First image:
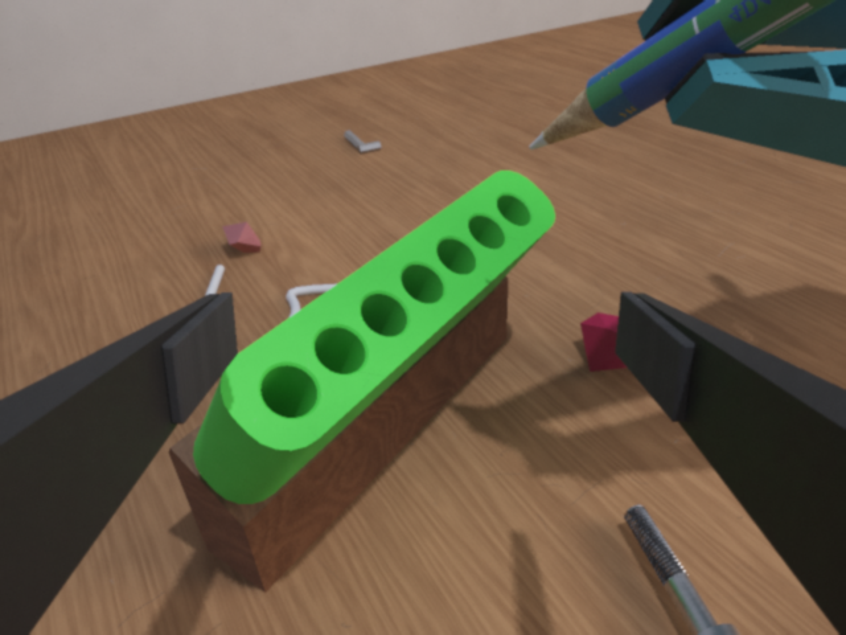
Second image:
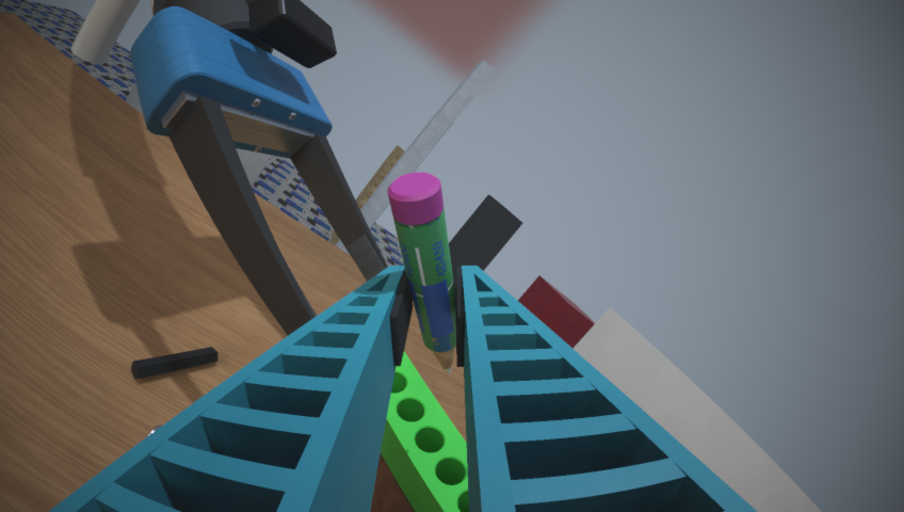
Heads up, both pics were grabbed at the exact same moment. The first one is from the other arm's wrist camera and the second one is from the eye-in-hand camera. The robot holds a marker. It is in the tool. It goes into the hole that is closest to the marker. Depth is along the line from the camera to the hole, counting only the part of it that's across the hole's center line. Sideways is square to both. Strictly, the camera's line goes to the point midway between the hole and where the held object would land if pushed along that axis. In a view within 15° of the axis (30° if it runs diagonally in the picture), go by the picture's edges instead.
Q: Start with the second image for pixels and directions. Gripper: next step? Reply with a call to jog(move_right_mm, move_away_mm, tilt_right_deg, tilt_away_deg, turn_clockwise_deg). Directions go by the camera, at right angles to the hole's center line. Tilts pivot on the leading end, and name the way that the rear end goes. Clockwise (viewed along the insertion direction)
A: jog(1.3, -3.8, 14, 11, 0)
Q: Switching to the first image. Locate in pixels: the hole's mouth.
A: [457, 255]
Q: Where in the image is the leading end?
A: [531, 147]
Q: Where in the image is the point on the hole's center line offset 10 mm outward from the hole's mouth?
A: [471, 237]
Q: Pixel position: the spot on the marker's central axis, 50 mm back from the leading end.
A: [700, 42]
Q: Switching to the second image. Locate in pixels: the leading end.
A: [448, 373]
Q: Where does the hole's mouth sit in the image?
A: [429, 439]
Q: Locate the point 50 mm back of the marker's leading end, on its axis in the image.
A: [432, 287]
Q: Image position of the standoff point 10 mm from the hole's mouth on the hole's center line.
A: [433, 429]
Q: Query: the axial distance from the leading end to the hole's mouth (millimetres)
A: 51 mm
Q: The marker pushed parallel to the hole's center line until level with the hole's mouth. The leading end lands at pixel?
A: [429, 432]
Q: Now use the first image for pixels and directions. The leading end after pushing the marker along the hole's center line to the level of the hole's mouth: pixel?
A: [447, 255]
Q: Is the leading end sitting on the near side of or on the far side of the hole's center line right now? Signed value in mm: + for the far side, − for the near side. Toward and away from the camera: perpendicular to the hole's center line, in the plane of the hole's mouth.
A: -3
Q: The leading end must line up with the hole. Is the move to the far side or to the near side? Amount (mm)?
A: far side, 3 mm
